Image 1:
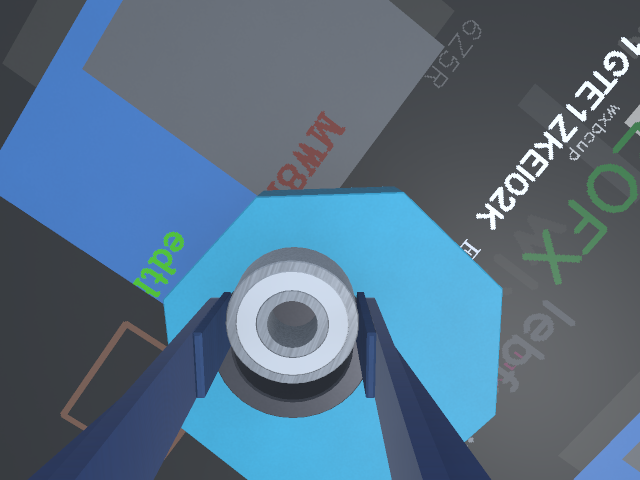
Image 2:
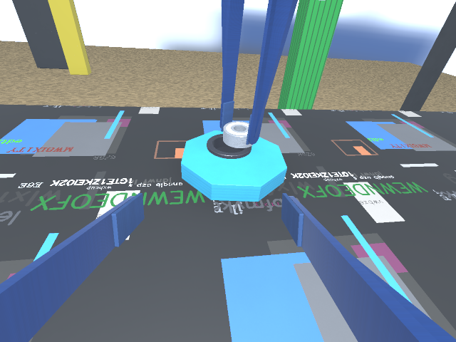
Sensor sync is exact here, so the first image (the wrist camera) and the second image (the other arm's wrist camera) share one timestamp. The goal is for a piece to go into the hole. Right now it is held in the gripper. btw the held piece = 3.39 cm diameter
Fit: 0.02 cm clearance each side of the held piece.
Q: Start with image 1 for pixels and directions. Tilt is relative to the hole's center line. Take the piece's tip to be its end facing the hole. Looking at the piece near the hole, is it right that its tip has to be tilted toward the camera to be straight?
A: No

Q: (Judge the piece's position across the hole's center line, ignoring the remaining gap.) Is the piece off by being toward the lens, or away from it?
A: Toward the lens, 13.1 mm.

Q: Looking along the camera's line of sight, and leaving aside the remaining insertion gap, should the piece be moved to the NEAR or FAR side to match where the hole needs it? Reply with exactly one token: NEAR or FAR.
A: FAR

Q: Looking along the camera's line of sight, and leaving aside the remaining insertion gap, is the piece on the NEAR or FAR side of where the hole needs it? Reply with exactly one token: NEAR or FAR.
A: NEAR
